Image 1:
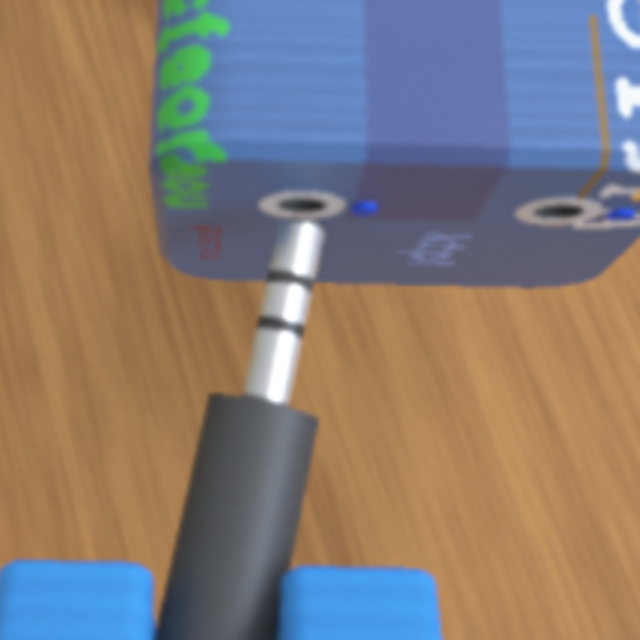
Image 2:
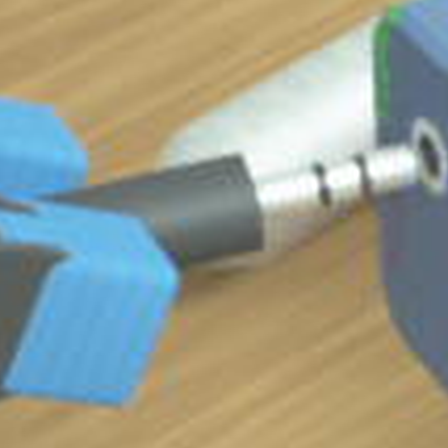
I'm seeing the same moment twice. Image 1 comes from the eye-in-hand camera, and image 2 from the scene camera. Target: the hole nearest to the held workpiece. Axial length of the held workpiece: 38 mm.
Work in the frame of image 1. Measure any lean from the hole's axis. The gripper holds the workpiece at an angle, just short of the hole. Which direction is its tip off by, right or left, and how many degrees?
Right, 11.6 degrees
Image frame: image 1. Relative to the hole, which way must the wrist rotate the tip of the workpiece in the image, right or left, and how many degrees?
Left, 11.6 degrees
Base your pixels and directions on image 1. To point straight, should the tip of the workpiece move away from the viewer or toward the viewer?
away
